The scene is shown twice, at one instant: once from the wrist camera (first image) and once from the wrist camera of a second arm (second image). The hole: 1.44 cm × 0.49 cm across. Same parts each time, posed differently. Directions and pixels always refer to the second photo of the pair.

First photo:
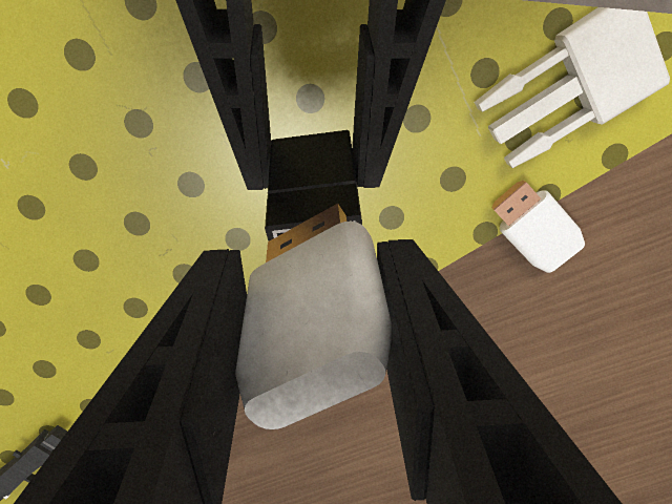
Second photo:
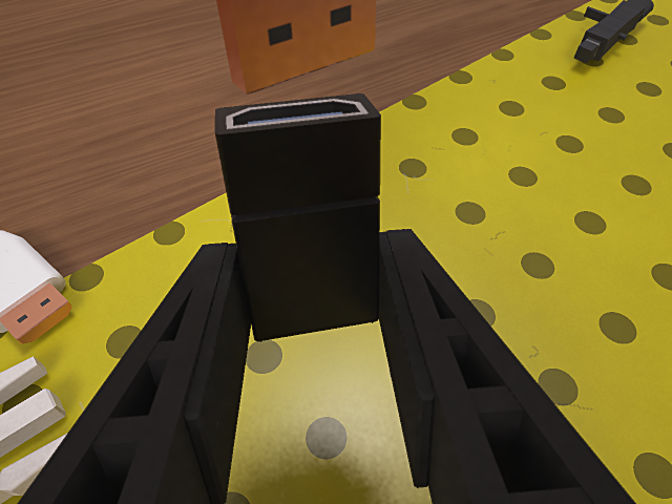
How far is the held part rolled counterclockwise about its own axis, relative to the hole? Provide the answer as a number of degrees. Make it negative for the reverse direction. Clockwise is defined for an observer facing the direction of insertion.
23
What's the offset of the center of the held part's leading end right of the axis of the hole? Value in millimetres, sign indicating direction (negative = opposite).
1.1
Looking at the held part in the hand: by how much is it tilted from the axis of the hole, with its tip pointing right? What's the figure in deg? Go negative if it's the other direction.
1
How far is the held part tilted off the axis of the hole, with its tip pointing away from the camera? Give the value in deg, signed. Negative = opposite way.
11
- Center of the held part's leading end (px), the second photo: (301, 64)
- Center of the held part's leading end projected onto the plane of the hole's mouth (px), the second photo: (307, 138)

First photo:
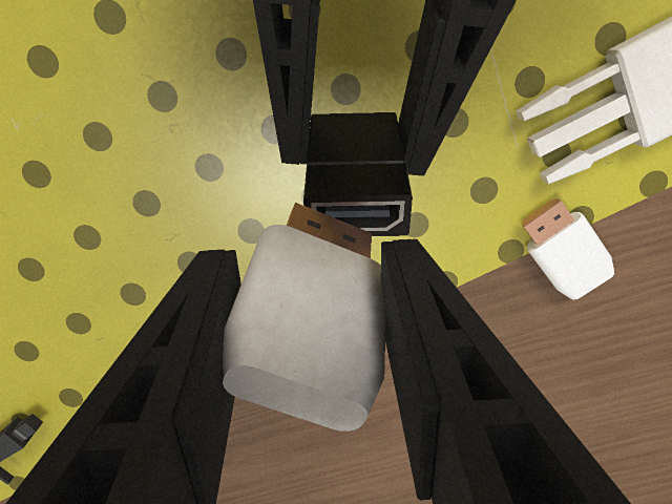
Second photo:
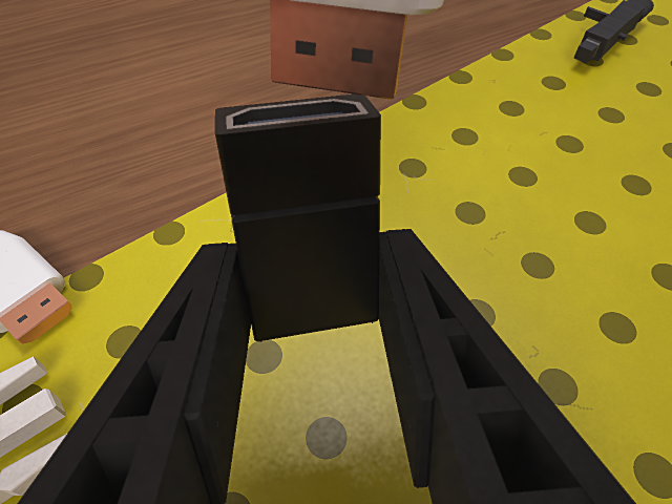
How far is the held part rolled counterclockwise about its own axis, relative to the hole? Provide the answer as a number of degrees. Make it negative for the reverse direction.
-24
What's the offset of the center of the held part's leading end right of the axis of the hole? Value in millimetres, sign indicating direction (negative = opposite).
4.9
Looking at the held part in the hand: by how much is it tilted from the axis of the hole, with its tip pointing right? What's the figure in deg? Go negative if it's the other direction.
-6
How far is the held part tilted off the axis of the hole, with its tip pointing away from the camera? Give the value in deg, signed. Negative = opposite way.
4
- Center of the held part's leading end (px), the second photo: (335, 84)
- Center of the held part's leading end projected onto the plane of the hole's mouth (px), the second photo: (336, 107)

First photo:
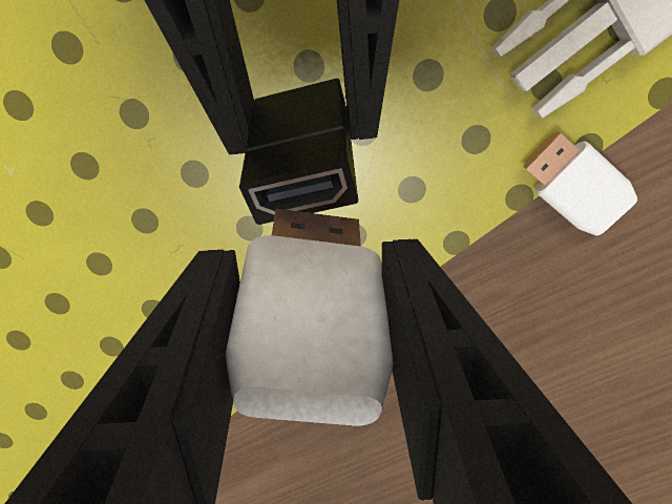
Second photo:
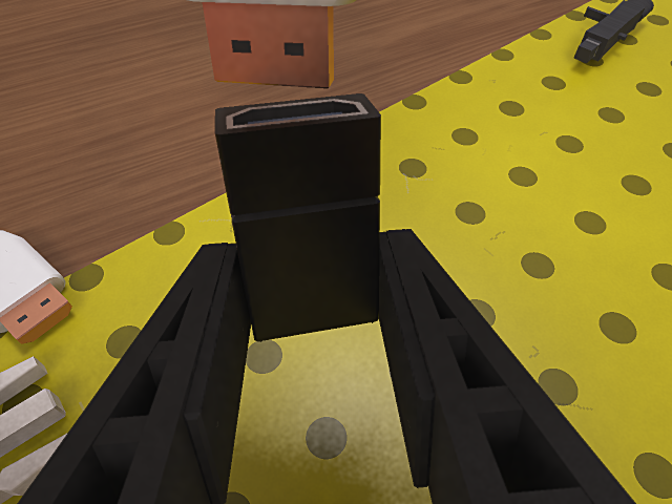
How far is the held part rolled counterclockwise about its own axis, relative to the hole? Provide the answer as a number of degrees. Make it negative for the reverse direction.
-23
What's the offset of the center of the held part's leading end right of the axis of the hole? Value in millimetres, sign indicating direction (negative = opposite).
-1.8
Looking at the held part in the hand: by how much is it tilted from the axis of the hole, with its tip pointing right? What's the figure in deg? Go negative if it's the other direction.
-1
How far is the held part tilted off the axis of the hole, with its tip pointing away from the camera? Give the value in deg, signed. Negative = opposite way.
3
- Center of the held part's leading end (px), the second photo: (276, 79)
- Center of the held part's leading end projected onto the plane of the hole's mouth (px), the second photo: (278, 100)

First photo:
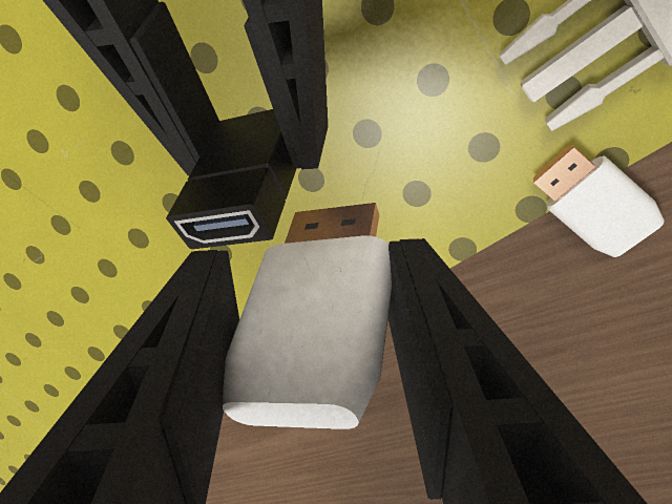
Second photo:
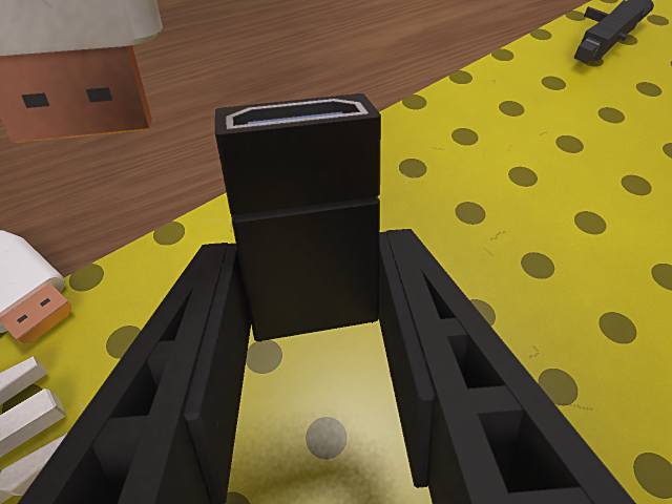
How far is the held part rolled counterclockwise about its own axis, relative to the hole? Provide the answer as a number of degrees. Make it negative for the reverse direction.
-1
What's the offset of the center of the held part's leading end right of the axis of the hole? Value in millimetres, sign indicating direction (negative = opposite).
-22.9
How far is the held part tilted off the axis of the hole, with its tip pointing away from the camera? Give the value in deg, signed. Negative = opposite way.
2
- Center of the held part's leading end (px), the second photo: (86, 129)
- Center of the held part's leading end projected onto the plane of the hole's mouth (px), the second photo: (88, 132)

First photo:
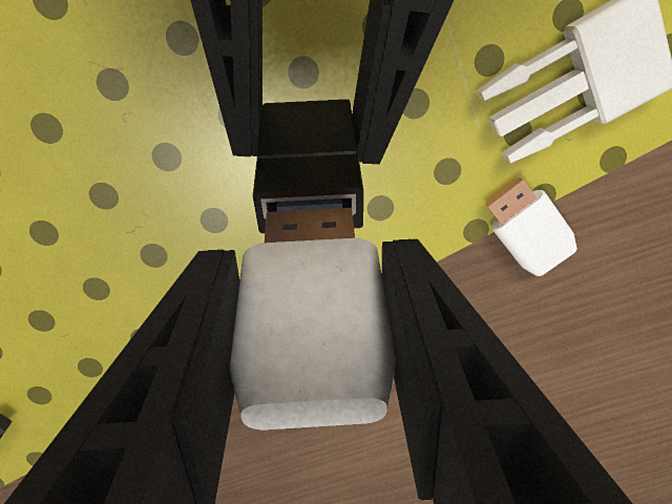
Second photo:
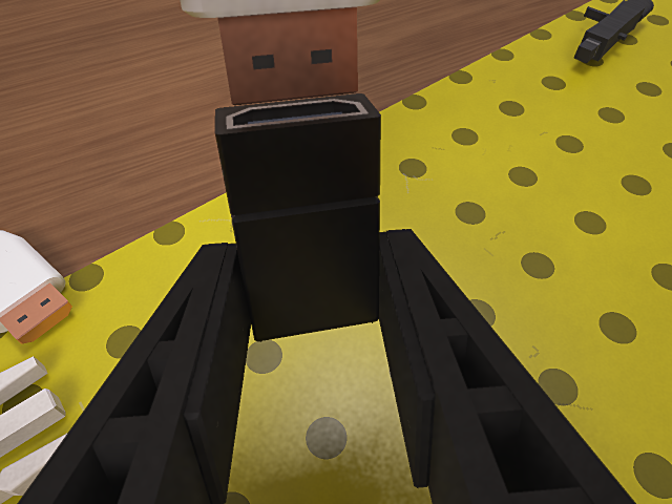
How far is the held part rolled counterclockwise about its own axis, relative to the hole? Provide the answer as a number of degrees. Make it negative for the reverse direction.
0
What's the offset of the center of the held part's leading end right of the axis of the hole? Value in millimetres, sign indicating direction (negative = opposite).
0.0
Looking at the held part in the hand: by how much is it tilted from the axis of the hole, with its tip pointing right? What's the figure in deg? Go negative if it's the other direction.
0
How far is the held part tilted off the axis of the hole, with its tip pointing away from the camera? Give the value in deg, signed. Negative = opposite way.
0
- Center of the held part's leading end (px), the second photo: (293, 93)
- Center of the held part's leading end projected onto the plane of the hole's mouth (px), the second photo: (295, 112)
